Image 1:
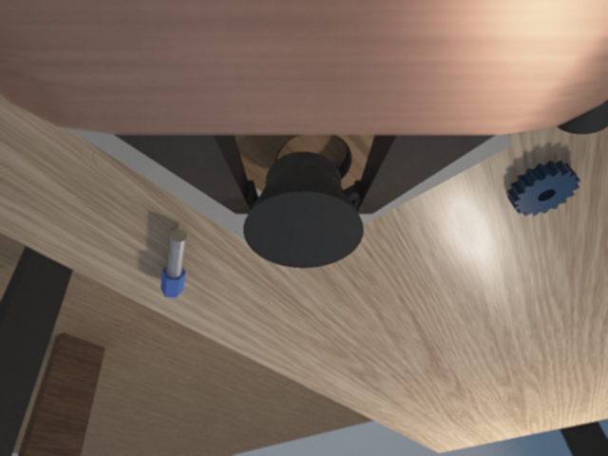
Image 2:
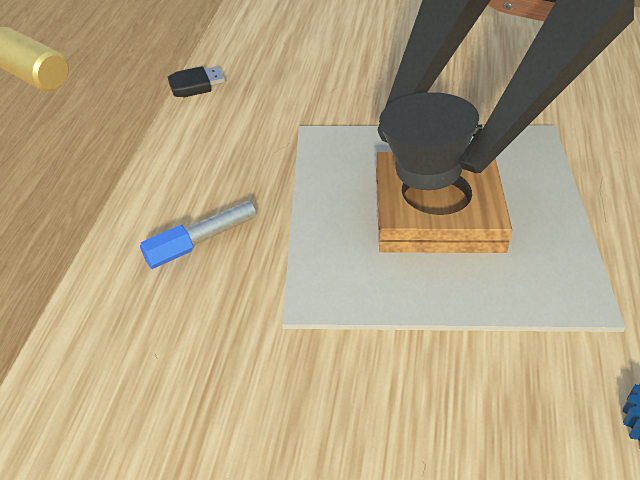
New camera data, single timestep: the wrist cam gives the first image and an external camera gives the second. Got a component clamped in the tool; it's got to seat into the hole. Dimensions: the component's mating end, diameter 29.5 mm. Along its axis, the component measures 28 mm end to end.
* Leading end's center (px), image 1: (303, 179)
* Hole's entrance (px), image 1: (313, 163)
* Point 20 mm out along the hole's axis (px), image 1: (320, 198)
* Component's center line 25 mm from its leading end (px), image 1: (303, 227)
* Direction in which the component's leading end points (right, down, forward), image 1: [0.00, -0.77, 0.64]
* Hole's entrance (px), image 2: (436, 190)
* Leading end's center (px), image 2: (428, 171)
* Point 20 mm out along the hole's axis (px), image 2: (441, 156)
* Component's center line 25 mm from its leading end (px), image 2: (428, 123)
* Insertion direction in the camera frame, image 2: [0.02, 0.70, 0.71]
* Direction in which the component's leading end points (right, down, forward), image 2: [0.11, 0.74, 0.66]
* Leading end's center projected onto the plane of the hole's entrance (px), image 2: (427, 186)
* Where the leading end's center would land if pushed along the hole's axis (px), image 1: (301, 164)

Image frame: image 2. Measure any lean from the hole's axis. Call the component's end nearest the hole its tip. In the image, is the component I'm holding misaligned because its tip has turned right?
Yes

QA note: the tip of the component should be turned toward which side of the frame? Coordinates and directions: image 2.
Left

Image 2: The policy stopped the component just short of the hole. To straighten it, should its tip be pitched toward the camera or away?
Its tip should be pitched away from the camera.

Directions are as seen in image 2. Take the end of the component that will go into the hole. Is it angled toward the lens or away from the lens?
Toward the lens

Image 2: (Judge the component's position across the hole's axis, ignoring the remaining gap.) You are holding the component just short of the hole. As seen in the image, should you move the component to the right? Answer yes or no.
Yes

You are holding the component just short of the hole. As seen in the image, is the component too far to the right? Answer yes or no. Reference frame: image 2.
No

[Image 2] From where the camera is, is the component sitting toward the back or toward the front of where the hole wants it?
back
